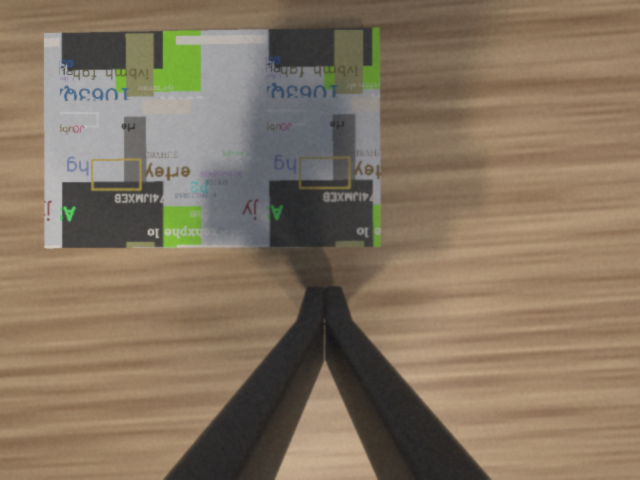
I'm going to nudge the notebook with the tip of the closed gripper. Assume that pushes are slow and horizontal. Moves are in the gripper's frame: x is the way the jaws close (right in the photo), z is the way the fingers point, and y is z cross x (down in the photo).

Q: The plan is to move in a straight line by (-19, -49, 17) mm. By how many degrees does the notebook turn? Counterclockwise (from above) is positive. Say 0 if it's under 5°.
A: 12
